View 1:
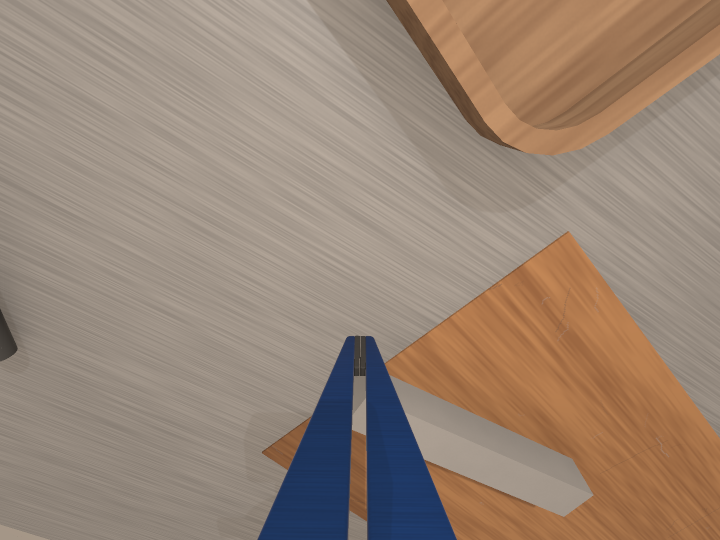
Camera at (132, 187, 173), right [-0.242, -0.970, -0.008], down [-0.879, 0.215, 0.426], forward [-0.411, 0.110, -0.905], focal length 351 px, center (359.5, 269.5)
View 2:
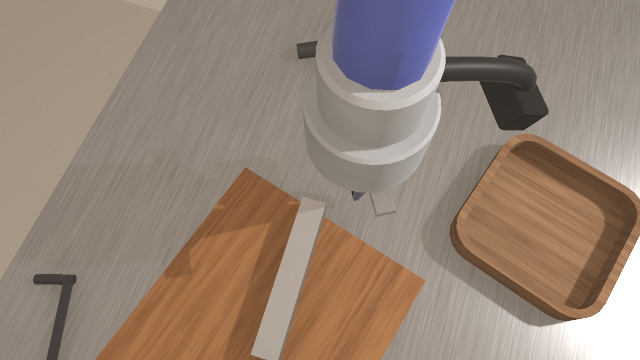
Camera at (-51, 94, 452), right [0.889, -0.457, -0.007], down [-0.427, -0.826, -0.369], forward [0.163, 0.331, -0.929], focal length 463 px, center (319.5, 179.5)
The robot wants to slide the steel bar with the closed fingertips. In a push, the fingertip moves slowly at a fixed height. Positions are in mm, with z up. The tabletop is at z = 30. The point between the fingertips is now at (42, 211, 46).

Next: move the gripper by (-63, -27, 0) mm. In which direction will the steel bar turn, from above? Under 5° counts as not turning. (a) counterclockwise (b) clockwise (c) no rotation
a

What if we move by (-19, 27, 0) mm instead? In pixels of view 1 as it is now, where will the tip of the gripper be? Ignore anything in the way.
(313, 383)

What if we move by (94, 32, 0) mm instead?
(201, 135)

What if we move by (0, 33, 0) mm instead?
(289, 353)
